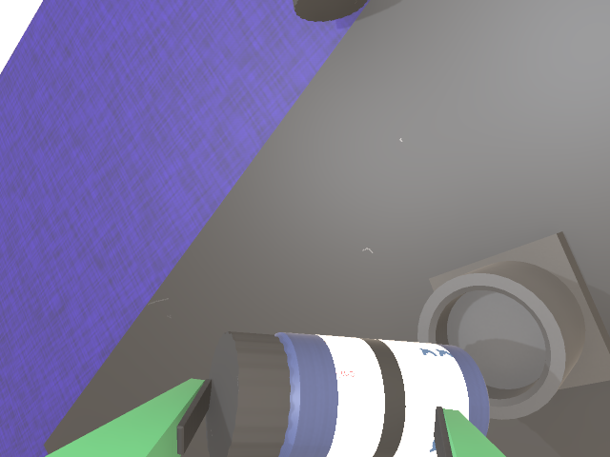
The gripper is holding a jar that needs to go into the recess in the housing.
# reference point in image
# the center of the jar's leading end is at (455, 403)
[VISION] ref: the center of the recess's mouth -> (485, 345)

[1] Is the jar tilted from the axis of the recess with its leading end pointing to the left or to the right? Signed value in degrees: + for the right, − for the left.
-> 31.7
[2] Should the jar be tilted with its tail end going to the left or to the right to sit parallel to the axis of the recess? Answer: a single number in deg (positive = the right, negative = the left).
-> 31.7
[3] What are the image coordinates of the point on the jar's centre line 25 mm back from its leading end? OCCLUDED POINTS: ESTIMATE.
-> (380, 401)
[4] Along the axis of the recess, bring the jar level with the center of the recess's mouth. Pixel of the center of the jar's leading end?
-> (479, 380)
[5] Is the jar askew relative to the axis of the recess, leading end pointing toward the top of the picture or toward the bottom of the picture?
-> down
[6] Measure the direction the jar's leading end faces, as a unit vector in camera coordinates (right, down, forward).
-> [0.92, 0.15, 0.36]
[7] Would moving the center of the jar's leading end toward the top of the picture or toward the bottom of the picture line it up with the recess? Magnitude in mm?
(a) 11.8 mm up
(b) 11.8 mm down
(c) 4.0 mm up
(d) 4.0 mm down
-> a
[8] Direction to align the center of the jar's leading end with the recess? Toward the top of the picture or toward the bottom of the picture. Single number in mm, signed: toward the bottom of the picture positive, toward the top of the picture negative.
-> -11.8
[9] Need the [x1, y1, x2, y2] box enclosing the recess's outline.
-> [433, 291, 544, 401]
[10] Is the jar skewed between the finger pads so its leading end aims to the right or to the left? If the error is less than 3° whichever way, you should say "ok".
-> right
